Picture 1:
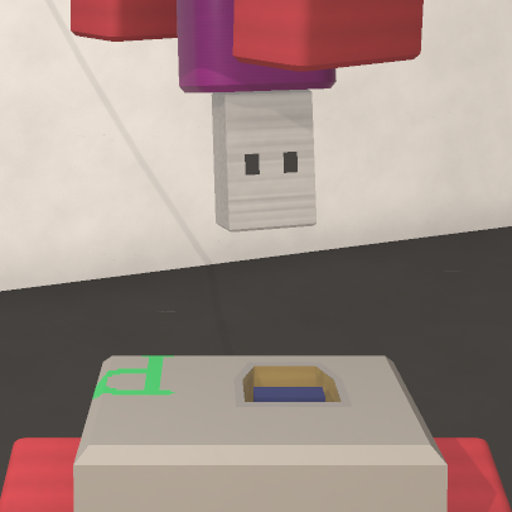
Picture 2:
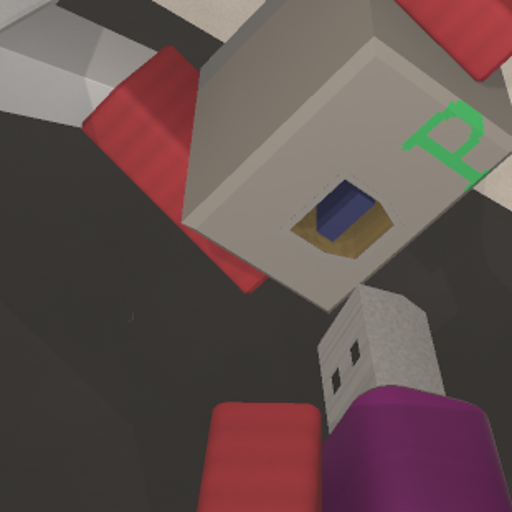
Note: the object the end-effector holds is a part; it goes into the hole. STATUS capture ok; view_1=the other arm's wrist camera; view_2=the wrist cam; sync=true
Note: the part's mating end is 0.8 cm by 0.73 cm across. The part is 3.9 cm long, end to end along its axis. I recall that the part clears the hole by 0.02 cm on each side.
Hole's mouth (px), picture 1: (288, 383)
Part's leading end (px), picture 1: (260, 223)
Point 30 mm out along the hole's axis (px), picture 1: (290, 55)
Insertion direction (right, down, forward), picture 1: [0.00, 1.00, 0.06]
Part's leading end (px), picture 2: (374, 322)
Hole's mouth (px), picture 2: (346, 223)
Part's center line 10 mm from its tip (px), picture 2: (392, 420)
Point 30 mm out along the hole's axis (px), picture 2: (362, 493)
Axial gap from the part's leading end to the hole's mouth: 15 mm
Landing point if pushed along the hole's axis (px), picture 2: (364, 208)
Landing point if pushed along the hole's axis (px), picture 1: (259, 382)

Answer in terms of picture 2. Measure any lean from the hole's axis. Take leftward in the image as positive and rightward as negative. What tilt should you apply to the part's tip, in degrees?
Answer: -5°

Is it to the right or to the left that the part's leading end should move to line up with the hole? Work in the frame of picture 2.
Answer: Left

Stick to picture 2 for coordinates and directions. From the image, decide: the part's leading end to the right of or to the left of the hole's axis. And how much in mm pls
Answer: 2 mm right

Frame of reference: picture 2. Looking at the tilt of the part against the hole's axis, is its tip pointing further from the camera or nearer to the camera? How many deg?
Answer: 2° nearer

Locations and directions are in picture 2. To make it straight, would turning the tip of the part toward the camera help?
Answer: No

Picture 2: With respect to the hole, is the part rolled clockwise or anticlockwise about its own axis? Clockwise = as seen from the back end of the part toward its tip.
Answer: Anticlockwise

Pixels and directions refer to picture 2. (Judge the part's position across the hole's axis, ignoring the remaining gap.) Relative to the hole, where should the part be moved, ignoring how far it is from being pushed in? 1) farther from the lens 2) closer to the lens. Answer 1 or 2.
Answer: 1
